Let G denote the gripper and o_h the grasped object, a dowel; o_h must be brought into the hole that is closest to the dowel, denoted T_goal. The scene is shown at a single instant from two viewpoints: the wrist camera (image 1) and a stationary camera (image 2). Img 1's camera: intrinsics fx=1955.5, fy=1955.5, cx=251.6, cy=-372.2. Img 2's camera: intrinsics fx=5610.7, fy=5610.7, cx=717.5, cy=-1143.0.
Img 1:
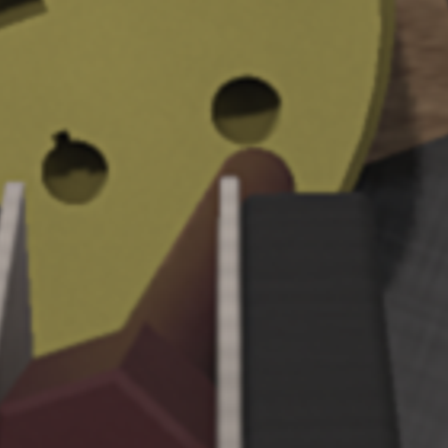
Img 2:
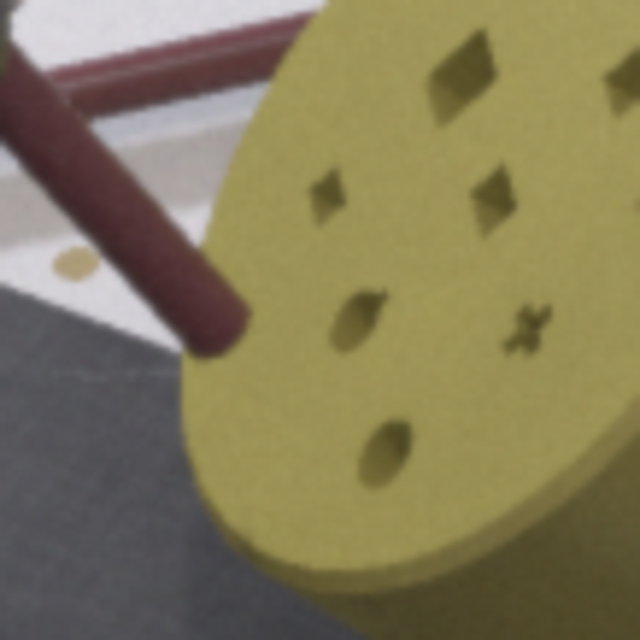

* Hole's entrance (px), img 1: (246, 110)
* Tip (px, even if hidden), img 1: (256, 185)
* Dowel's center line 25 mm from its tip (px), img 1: (214, 266)
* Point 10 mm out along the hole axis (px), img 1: (247, 148)
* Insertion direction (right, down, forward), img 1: [-0.01, -0.12, 0.99]
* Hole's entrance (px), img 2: (385, 454)
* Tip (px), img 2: (225, 335)
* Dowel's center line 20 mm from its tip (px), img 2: (105, 202)
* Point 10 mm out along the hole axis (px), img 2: (314, 407)
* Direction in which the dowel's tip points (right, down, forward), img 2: [0.52, 0.74, 0.43]
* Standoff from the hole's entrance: 24.7 mm
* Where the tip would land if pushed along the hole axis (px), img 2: (402, 452)
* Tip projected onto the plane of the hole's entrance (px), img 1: (254, 87)
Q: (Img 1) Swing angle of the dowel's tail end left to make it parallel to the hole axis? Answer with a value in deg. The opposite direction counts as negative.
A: -8
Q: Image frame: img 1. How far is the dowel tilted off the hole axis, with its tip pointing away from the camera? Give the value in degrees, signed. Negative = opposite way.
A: 9
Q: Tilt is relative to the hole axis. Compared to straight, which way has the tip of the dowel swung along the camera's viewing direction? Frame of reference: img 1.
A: Away from the camera
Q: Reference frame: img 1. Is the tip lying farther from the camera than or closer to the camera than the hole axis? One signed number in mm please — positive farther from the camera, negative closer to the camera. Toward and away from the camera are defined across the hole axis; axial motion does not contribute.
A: -2.5
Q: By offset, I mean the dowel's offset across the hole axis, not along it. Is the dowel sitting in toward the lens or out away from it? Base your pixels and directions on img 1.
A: in
